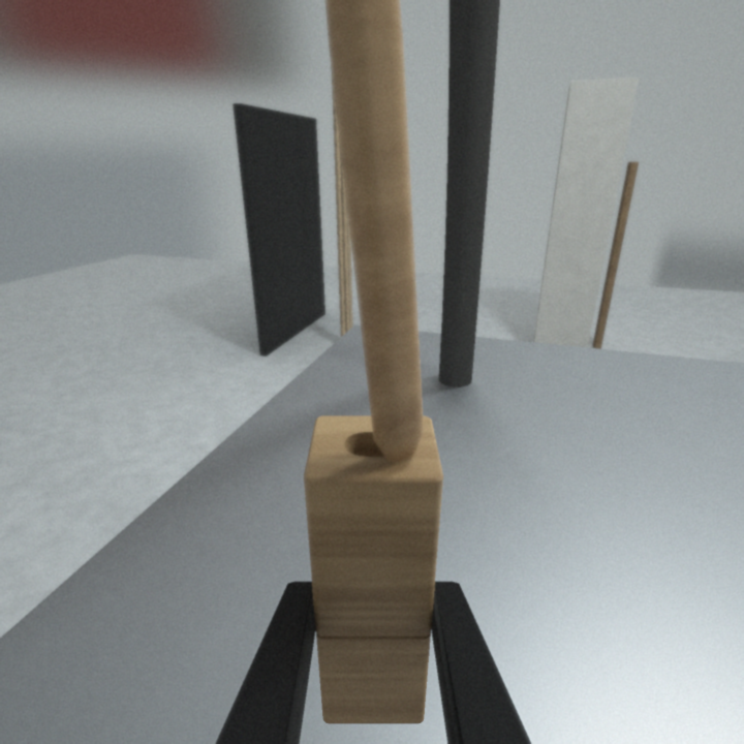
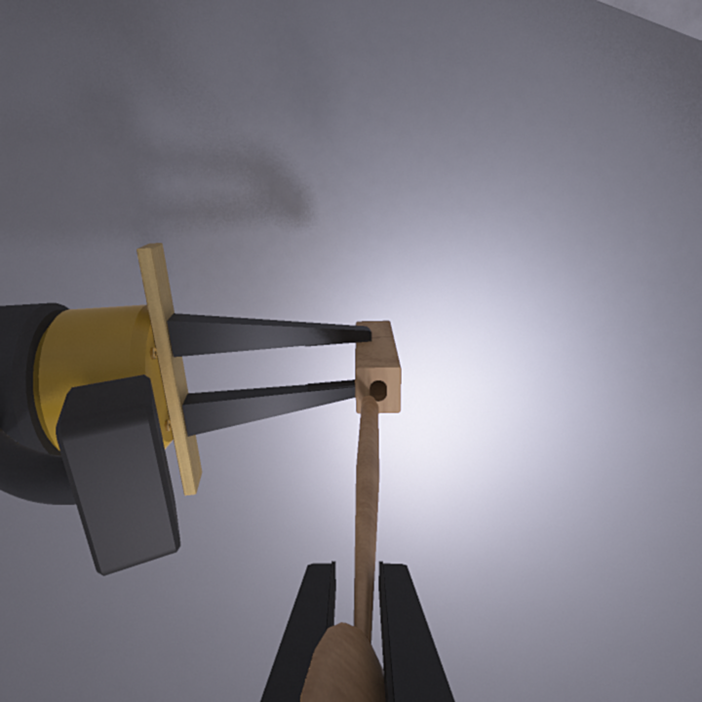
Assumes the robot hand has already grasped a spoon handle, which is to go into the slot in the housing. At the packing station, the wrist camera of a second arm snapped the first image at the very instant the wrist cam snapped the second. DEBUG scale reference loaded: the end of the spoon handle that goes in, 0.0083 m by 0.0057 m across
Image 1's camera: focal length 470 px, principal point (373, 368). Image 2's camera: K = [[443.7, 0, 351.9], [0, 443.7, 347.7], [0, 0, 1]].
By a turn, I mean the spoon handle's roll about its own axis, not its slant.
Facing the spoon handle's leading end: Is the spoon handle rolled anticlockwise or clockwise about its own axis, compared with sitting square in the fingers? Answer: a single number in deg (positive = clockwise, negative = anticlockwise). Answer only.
31
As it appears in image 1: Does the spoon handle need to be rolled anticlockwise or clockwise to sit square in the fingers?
clockwise
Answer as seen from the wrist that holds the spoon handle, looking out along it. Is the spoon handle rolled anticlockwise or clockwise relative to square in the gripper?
anticlockwise
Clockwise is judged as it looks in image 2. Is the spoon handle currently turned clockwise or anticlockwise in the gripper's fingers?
anticlockwise
